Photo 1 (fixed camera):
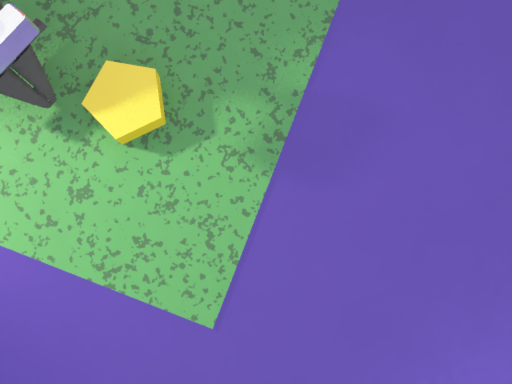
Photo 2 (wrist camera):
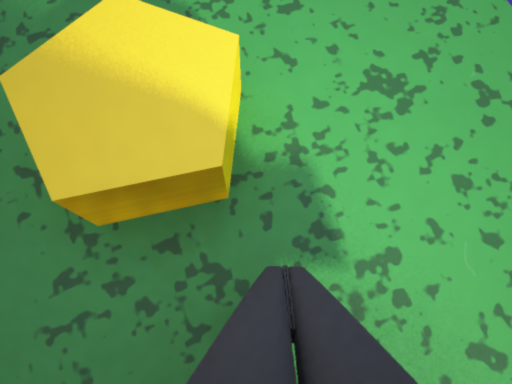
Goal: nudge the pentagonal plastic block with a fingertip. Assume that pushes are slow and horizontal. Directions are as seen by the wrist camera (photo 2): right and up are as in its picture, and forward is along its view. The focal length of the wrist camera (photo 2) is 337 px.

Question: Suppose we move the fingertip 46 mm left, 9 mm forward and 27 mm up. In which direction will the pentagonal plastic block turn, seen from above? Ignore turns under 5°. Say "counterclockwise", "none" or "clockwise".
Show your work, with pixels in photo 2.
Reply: The push goes from (284, 271) to (141, 182).
In photo 2, it goes mostly left.
The center of mass is at (141, 113). Projected to the push's height, it's at (143, 117).
The push's line passes below the center of mass.
Pushing left, below the center of mass, turns it clockwise.
Answer: clockwise

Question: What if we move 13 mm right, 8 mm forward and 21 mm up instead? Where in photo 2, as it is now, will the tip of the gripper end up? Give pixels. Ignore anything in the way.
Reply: (323, 200)

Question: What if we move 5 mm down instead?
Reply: (284, 287)
